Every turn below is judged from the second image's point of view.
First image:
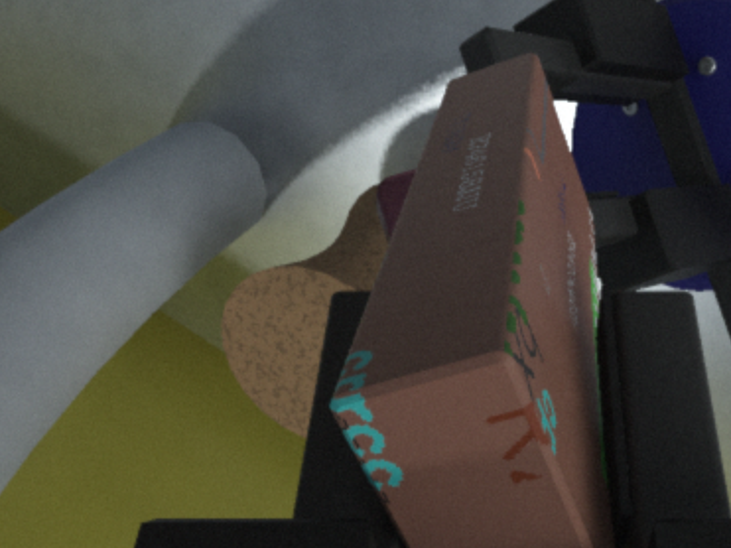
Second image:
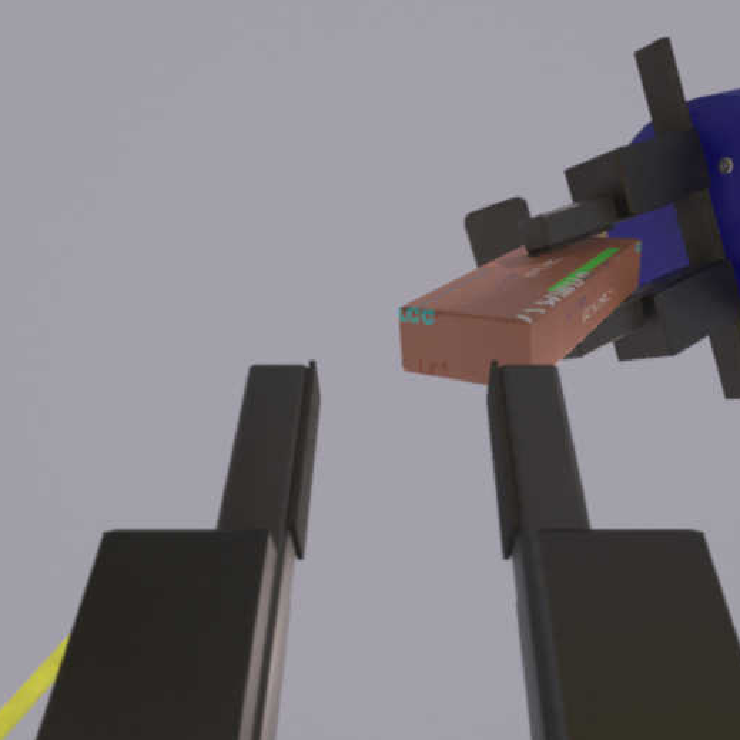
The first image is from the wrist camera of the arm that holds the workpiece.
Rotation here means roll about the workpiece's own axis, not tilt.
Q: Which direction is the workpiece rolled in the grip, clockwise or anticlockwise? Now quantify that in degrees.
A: Clockwise, 20°

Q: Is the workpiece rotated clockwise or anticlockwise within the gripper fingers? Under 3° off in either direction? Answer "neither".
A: Clockwise
